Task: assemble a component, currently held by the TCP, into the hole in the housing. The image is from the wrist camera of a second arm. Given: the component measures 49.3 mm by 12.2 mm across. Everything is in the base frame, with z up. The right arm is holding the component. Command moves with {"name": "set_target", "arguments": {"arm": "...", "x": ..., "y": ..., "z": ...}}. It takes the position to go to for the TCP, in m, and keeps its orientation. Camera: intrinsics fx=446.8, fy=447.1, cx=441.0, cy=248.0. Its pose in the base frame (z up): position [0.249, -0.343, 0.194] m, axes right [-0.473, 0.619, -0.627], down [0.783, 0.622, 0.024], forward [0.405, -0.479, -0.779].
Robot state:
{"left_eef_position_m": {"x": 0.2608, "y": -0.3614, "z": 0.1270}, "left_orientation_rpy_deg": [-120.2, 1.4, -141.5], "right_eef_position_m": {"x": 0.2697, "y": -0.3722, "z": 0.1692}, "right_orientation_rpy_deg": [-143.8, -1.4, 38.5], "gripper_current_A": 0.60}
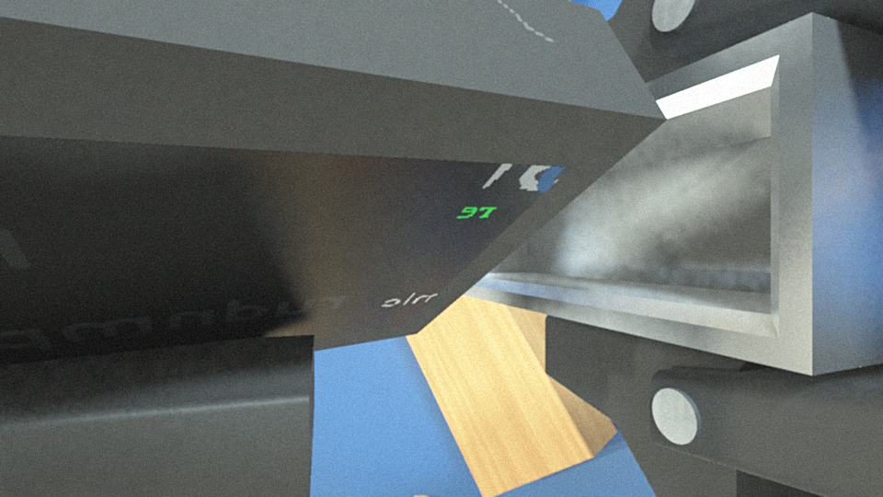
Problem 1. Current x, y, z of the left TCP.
{"x": 0.2608, "y": -0.3614, "z": 0.1270}
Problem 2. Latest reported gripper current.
0.60 A
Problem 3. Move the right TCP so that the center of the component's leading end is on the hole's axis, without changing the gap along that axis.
{"name": "set_target", "arguments": {"arm": "right", "x": 0.2683, "y": -0.3704, "z": 0.1705}}
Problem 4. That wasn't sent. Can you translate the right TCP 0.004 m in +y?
{"name": "set_target", "arguments": {"arm": "right", "x": 0.2697, "y": -0.3682, "z": 0.1692}}
